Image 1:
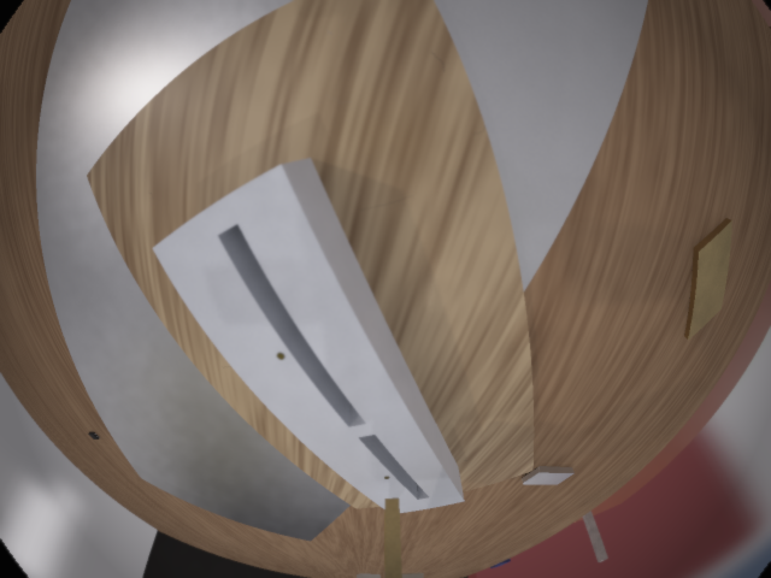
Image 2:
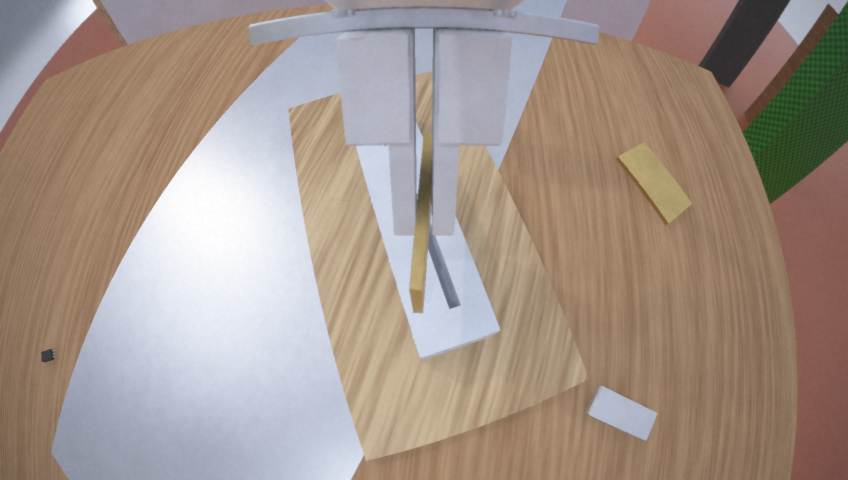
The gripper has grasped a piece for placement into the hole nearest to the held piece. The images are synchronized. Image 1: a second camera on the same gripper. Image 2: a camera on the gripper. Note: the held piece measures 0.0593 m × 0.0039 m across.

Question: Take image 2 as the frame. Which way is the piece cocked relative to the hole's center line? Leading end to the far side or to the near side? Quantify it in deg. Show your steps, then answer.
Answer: If it were straight, the piece would be seen about 23° from end-on
It's seen about 22° from end-on
Its back end leans 23 - 22 = 1° to the near side, so its leading end points to the far side
Answer: Far side, 1°
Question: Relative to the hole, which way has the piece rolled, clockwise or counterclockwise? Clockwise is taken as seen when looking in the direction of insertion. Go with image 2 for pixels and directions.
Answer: Clockwise
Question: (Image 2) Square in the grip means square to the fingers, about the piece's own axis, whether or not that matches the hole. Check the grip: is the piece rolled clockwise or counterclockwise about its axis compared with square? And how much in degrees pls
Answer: Clockwise, 4°
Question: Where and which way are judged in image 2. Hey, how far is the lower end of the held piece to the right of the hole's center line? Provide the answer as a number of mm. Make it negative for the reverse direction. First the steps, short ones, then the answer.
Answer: Leading end at (423, 243), hole at (433, 247)
Gap along the axis ≈ 18.5 mm
Pushed straight in, it lands at (423, 258)
Its miss has a component of 9.3 px left
Scale that way ≈ 2.13 px/mm
Offset = 9.3 / 2.13 = 4.4 mm
Answer: -4.4
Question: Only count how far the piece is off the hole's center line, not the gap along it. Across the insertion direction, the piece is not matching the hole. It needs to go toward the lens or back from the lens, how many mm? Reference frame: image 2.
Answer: Back from the lens, 5.8 mm.
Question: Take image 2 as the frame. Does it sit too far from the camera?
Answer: No.
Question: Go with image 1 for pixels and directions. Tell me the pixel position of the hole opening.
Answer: (400, 474)
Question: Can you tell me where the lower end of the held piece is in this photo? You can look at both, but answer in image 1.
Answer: (390, 524)
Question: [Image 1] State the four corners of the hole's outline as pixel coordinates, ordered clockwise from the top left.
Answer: (357, 437), (374, 434), (429, 497), (417, 499)
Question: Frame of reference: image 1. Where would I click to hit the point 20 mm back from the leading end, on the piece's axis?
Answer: (391, 575)
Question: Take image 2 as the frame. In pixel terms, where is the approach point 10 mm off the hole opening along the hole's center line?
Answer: (434, 239)
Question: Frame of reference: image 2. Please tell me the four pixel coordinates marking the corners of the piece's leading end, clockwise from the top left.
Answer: (424, 183), (432, 183), (423, 313), (413, 312)
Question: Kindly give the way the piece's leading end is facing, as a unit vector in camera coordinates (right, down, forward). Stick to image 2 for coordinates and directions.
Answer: [0.01, 0.39, 0.92]
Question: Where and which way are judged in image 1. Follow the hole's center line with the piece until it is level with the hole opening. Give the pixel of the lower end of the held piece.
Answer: (389, 481)
